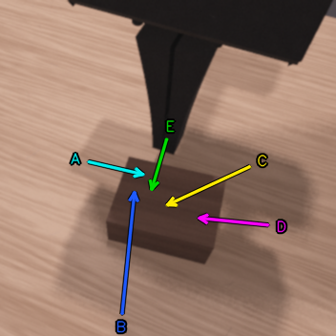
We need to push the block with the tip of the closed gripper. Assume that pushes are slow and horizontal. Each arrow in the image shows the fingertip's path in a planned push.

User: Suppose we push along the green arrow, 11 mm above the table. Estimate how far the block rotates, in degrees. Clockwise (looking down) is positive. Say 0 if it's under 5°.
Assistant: -13
